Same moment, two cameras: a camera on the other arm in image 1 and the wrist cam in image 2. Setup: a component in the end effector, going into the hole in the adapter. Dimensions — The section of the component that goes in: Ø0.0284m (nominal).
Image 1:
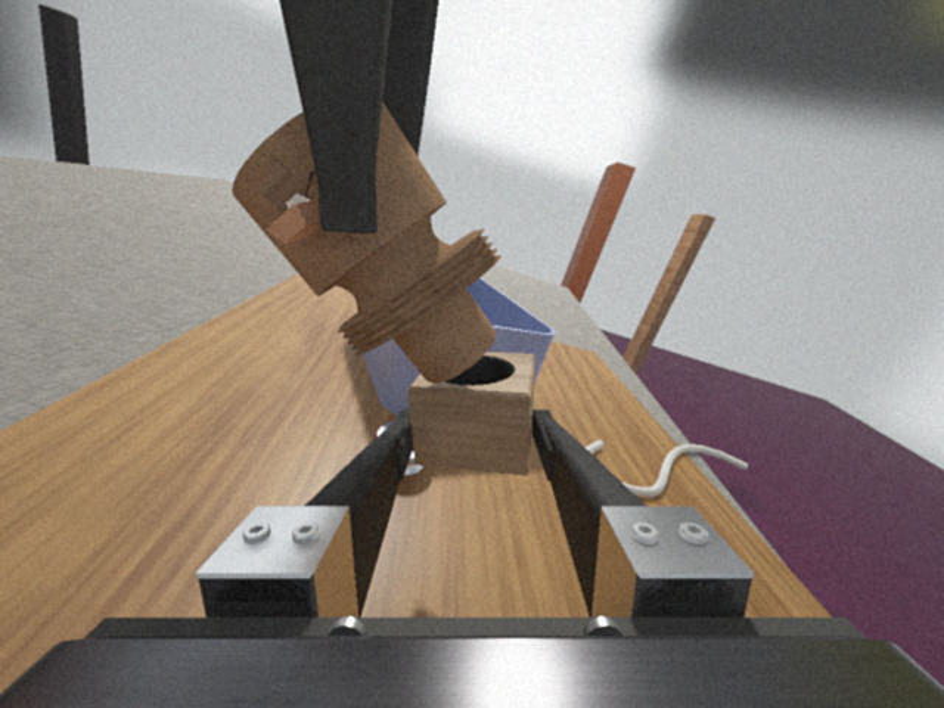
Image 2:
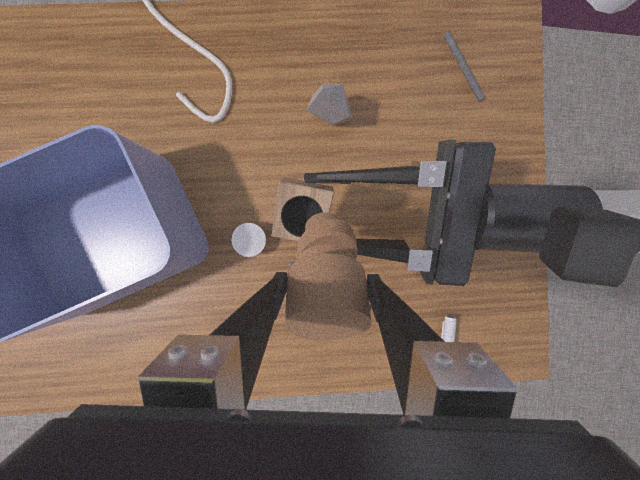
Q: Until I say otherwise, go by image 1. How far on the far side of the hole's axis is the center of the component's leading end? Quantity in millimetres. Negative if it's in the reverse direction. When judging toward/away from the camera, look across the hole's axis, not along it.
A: -17.1
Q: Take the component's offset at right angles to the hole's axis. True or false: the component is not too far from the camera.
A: True
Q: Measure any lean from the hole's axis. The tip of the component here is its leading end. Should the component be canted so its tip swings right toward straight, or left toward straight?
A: Left
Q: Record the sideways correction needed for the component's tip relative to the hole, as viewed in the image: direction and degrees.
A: Left, 32.6°
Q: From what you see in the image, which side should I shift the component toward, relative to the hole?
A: The right
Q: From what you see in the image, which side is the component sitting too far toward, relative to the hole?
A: The left
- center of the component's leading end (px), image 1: (461, 357)
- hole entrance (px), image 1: (473, 368)
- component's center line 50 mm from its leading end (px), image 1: (364, 225)
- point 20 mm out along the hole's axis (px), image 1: (472, 318)
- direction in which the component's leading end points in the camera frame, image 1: [0.56, 0.76, 0.32]
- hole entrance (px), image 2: (302, 217)
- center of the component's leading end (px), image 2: (325, 225)
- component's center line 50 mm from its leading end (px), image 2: (326, 288)
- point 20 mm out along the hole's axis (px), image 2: (300, 223)
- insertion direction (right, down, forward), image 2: [0.01, -0.34, 0.94]
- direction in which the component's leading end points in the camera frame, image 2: [-0.01, -0.79, 0.61]
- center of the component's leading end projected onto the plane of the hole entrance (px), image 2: (325, 222)
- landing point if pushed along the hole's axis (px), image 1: (463, 387)
